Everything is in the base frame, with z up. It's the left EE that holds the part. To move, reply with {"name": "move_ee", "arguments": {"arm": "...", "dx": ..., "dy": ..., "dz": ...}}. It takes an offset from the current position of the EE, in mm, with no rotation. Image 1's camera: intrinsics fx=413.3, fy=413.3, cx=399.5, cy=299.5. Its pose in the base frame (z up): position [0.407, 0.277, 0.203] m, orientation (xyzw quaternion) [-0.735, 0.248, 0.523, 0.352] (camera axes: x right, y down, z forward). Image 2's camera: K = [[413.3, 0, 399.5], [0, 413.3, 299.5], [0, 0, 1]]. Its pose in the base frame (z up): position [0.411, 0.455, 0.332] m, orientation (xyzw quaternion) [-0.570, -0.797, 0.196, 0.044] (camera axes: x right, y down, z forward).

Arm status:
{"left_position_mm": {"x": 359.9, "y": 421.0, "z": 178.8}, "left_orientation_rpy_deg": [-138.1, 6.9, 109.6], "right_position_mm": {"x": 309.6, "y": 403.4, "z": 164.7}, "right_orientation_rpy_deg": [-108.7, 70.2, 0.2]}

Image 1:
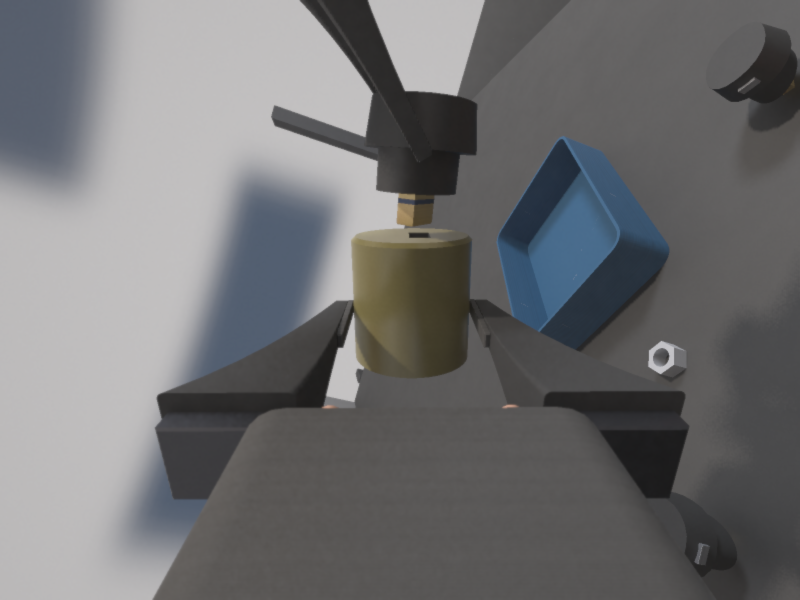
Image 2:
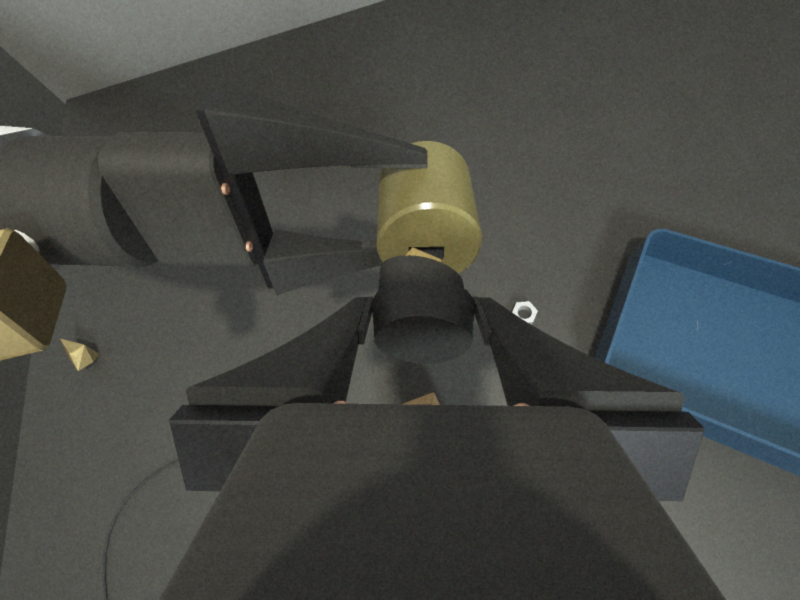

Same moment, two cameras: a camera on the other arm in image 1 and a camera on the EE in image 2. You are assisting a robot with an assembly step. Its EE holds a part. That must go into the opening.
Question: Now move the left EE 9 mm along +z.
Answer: {"name": "move_ee", "arguments": {"arm": "left", "dx": 0.0, "dy": 0.0, "dz": 9.0}}

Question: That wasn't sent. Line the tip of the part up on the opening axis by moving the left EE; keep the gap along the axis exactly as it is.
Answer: {"name": "move_ee", "arguments": {"arm": "left", "dx": -0.1, "dy": 1.7, "dz": -2.0}}
